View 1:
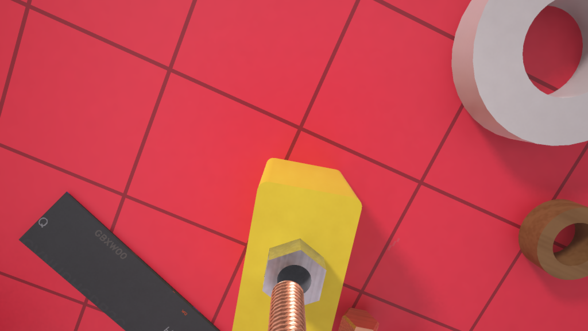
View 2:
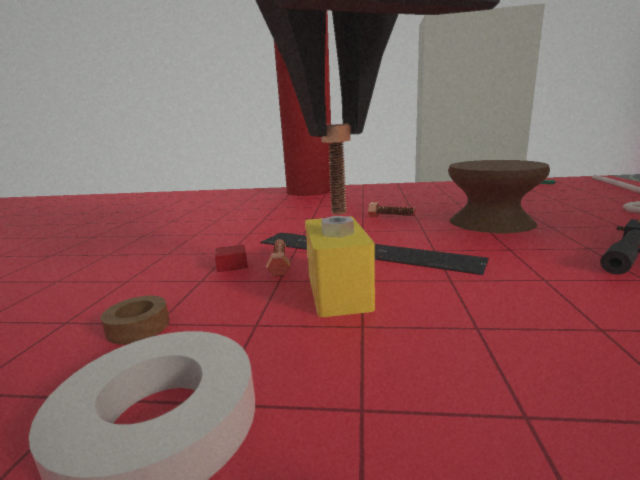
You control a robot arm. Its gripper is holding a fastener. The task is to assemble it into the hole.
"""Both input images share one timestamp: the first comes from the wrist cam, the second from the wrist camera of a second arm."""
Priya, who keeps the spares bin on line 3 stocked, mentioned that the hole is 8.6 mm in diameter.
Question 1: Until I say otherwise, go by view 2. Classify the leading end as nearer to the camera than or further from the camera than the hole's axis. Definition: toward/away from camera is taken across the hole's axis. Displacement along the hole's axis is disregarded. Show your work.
View 2: leading end at [338, 212], hole at [337, 219]
View 1: leading end at [287, 294], hole at [294, 280]
Let g be the gap along the axis, d the offset away from view 2's camera, and s the offset to the right in view 2
s ≈ 1.0 mm
In view 2 it looks 3.5 mm out along the axis: 0.97 g + 0.26 d = 3.5
In view 1 it looks 3.1 mm out along the axis: 0.51 g + 0.8 d - 0.31 s = 3.1
Solving: g = 3.0 mm, d = 2.4 mm
=> further
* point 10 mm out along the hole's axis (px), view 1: [294, 305]
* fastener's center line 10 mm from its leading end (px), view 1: [287, 321]
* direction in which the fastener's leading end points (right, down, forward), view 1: [-0.01, -0.20, 0.98]
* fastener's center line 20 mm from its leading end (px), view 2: [337, 171]
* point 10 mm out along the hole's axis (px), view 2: [336, 199]
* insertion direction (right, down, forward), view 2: [0.06, 0.95, 0.31]
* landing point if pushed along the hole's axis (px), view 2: [339, 218]
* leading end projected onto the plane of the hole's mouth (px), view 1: [287, 287]
